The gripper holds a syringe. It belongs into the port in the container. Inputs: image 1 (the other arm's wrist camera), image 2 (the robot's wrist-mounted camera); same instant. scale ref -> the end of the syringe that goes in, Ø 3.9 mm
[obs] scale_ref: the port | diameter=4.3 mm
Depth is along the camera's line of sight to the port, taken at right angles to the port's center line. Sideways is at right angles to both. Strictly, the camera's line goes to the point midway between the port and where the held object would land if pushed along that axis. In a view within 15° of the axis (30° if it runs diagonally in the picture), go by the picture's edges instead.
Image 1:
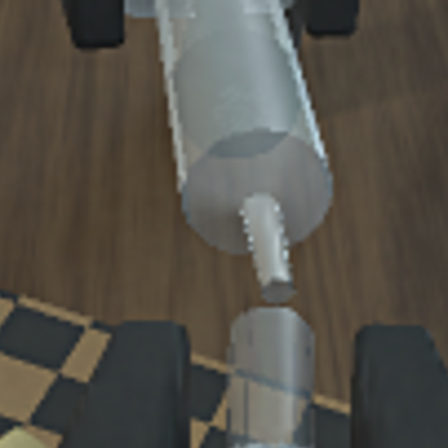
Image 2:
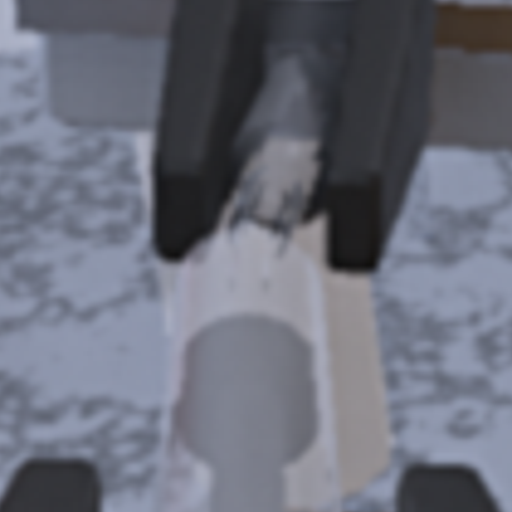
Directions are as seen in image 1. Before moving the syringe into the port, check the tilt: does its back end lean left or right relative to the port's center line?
Left
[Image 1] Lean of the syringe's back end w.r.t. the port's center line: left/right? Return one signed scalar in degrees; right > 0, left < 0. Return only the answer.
-7
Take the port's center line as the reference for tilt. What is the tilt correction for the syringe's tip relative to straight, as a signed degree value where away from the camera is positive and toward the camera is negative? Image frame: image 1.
+5°
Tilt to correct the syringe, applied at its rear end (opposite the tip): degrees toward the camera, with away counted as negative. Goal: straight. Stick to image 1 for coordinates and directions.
5°
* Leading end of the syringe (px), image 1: [278, 291]
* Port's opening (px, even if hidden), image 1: [271, 336]
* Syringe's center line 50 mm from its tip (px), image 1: [227, 50]
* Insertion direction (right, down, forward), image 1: [0.00, 0.56, -0.83]
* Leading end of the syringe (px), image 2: [248, 233]
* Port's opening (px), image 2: [258, 232]
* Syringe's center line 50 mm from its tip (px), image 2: [247, 453]
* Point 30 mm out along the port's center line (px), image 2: [224, 323]
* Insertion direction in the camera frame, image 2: [0.13, -0.27, 0.96]
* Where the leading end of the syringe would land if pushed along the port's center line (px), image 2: [253, 220]
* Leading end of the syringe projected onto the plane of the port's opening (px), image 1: [278, 325]
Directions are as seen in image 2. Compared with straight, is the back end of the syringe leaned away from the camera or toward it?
Away from the camera
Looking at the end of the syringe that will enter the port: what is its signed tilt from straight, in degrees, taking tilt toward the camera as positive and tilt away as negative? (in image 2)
2°
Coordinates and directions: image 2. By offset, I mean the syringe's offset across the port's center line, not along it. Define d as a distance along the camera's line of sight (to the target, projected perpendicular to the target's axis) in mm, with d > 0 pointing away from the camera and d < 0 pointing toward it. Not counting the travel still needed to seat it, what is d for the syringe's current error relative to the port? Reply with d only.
-1.2
